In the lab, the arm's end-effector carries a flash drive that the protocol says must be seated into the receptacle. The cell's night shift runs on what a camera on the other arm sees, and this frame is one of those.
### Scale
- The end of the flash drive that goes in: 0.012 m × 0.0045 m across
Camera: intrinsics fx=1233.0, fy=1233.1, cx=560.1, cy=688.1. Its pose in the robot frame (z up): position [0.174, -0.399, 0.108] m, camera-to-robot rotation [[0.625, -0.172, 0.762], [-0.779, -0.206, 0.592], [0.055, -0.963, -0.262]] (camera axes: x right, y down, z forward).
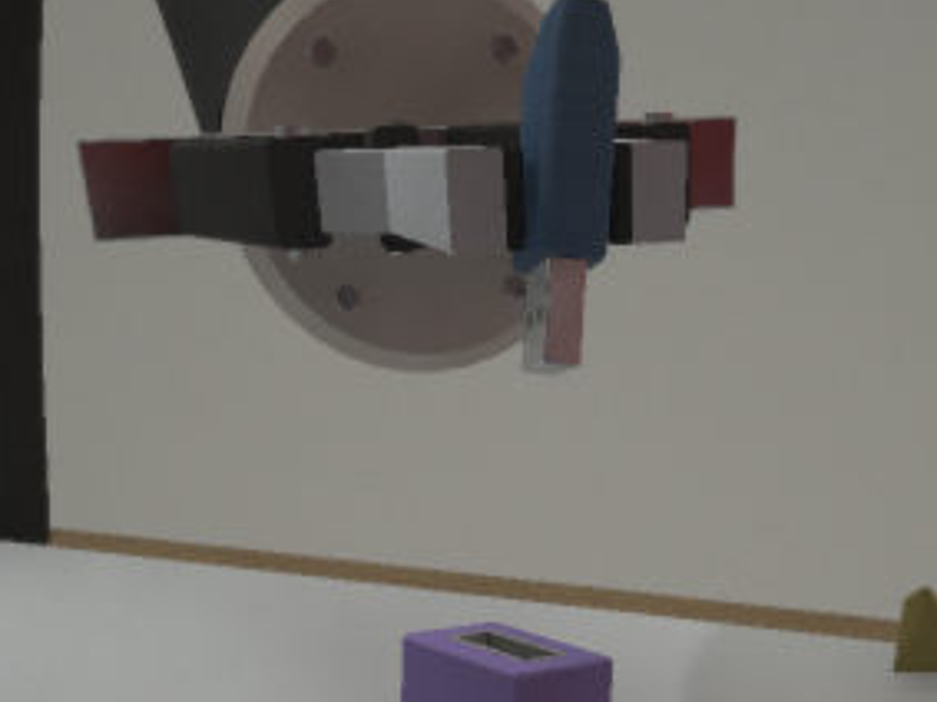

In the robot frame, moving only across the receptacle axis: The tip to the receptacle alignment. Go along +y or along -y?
-y
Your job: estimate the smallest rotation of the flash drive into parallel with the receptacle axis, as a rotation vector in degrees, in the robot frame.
[4, -6, 0]
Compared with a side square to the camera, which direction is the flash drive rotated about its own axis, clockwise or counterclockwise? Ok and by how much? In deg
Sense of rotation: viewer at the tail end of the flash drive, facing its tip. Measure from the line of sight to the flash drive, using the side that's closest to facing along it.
Counterclockwise, 13 degrees
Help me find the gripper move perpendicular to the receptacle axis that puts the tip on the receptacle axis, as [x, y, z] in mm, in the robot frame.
[-10.7, -4.2, 0.0]
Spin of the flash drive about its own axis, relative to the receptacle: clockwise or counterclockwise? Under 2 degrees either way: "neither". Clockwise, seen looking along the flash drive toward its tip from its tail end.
Clockwise
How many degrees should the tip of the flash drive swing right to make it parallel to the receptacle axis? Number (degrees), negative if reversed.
1
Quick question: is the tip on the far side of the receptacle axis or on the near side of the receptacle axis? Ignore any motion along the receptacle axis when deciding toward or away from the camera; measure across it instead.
Far side
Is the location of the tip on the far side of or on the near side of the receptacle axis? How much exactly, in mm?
Far side, 11 mm
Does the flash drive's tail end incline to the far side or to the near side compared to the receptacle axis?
Far side
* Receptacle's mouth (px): [506, 645]
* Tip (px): [549, 369]
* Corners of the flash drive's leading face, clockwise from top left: [521, 372], [542, 363], [580, 367], [556, 375]
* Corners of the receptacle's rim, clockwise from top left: [455, 637], [489, 632], [558, 654], [524, 659]
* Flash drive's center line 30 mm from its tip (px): [568, 103]
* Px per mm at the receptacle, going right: 8.6
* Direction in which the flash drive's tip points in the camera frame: [-0.07, 0.99, 0.15]
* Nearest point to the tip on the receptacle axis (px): [518, 369]
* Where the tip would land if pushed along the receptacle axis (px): [536, 626]
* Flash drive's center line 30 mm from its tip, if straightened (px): [564, 94]
